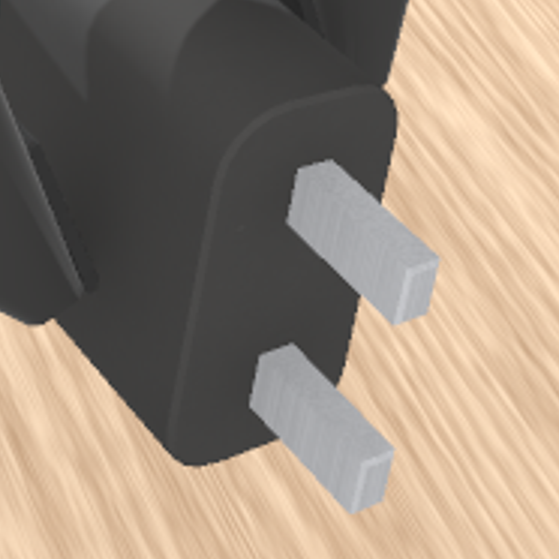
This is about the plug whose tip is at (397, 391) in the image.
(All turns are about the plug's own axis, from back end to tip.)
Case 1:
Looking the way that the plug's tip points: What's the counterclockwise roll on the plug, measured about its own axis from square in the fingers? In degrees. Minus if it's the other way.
27
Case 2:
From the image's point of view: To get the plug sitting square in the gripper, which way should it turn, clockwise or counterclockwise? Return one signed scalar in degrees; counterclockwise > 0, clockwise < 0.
27
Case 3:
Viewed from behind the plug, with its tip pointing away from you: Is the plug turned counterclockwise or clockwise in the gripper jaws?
Counterclockwise
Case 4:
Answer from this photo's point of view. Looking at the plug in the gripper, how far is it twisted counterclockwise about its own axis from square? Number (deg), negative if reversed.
-27
